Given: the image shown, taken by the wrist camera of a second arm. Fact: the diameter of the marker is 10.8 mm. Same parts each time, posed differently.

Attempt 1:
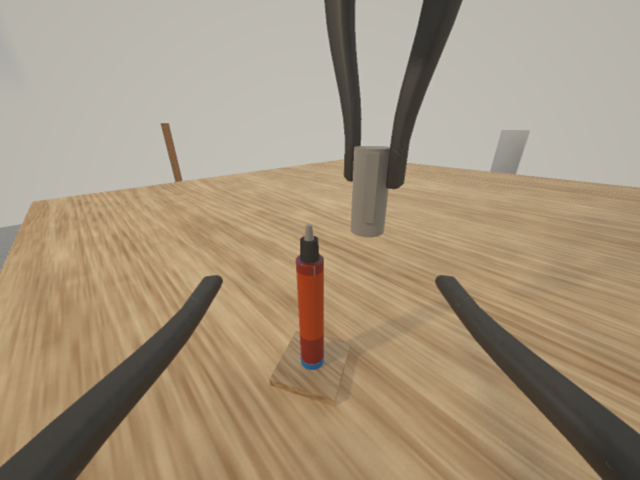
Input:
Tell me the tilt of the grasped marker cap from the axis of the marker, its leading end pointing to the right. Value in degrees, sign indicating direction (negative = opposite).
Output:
0

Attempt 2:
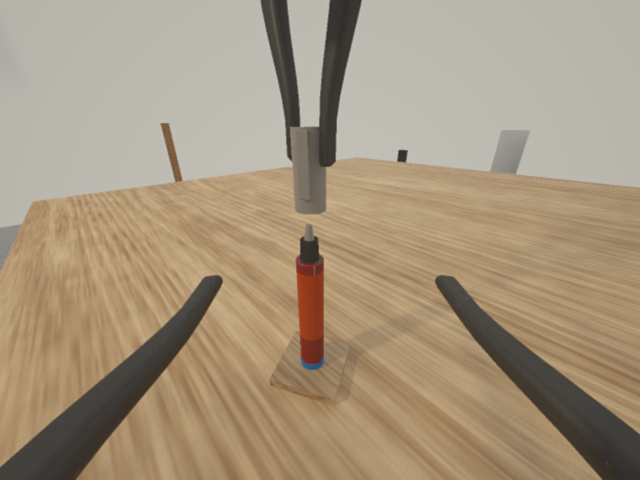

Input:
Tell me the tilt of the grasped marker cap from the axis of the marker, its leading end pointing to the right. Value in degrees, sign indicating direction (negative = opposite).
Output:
0
